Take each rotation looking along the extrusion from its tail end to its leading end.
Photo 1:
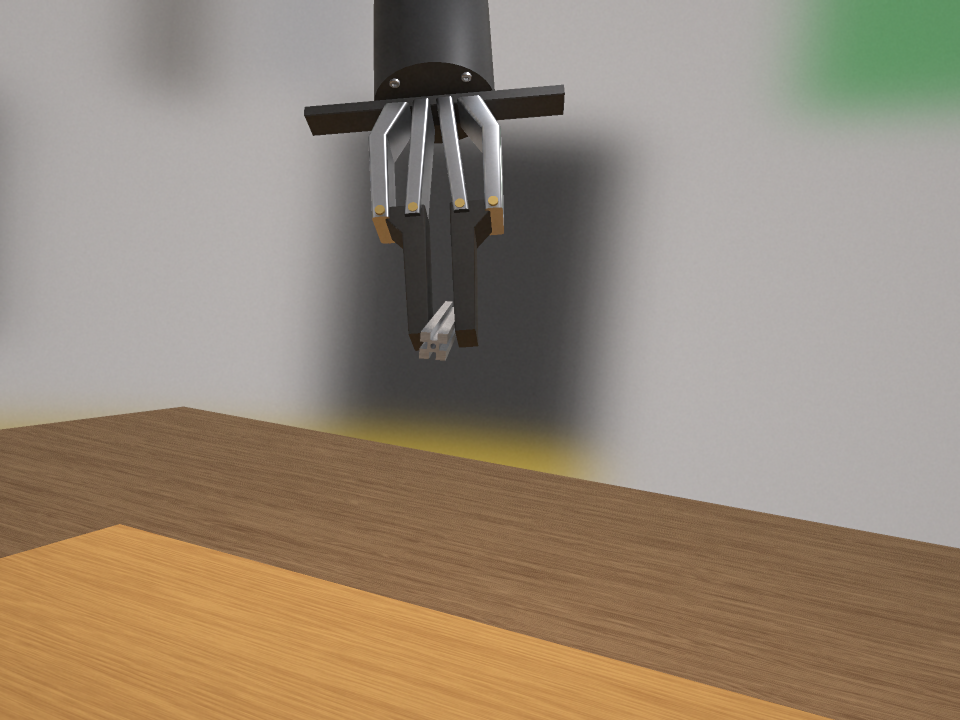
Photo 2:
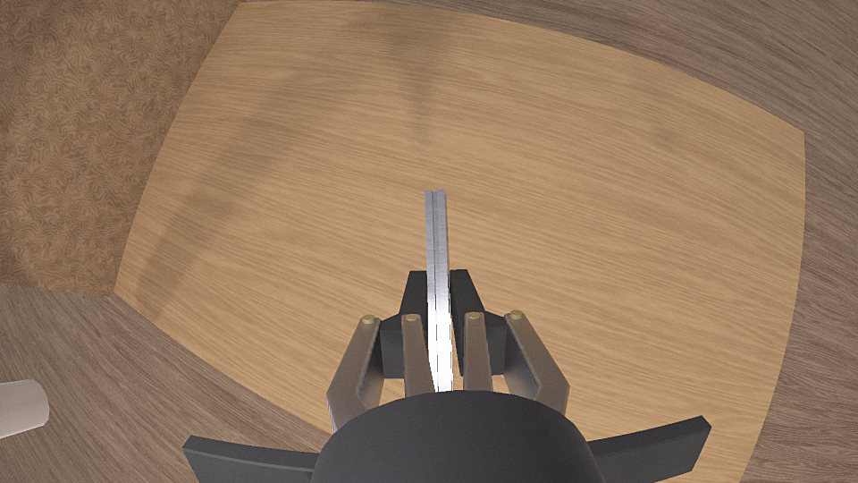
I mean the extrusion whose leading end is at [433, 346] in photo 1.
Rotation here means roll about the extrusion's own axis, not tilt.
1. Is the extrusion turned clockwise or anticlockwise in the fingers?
Anticlockwise
